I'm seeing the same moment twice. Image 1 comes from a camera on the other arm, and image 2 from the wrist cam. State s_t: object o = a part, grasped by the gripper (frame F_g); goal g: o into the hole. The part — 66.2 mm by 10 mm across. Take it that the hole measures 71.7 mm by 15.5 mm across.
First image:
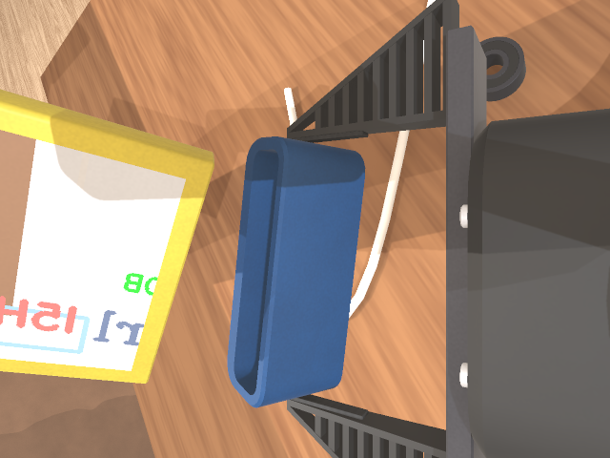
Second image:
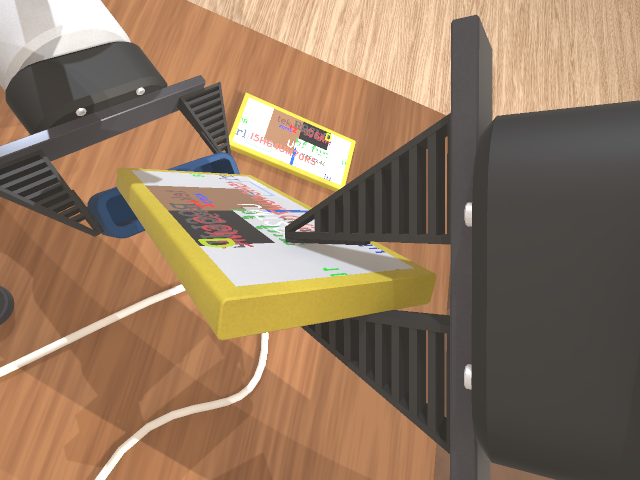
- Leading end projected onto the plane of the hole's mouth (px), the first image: x=260, y=273
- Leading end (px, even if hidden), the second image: x=190, y=181

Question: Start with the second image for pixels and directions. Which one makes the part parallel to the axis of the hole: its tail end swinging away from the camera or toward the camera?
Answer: Away
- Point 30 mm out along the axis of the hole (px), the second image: x=198, y=186
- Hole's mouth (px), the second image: x=176, y=189
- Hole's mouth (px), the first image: x=254, y=271
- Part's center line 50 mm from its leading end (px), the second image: x=227, y=209

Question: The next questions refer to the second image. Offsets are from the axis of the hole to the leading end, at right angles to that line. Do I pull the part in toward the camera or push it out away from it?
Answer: Push it out away from the camera, 1 mm.

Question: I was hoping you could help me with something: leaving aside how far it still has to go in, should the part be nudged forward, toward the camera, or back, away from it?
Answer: back
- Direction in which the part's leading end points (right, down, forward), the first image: [0.91, 0.24, 0.35]
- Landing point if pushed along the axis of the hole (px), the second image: x=174, y=184
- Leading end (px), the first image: x=178, y=276
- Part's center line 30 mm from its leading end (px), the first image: x=45, y=252

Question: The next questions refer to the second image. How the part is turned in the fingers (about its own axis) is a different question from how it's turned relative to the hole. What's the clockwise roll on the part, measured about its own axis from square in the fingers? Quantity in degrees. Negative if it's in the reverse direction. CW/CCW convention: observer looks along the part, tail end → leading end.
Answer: +1
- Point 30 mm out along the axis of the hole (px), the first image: x=148, y=275

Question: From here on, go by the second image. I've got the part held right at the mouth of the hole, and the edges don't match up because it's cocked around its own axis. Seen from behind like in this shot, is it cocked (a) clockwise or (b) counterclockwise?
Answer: a

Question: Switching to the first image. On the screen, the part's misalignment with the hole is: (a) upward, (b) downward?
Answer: (b) downward

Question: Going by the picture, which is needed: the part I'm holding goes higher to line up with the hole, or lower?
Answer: higher
